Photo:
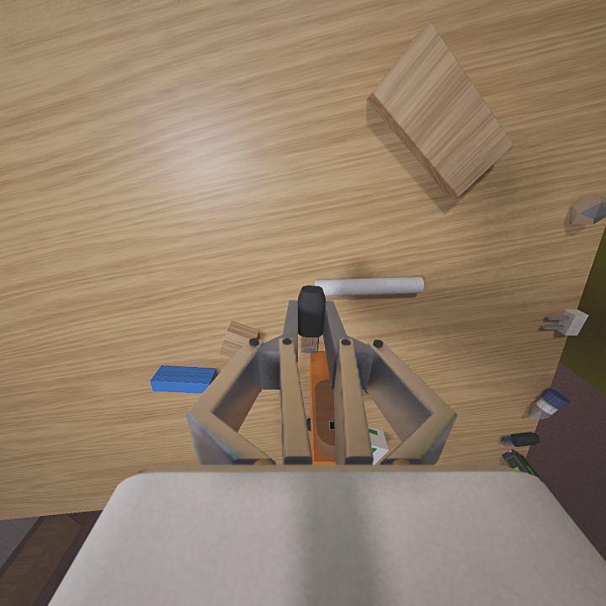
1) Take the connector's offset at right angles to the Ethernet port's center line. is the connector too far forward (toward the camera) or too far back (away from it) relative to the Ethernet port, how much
too far back, 6.1 mm

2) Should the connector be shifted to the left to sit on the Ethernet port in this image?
No

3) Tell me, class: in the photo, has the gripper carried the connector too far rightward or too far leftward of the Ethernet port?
It has carried it too far leftward.
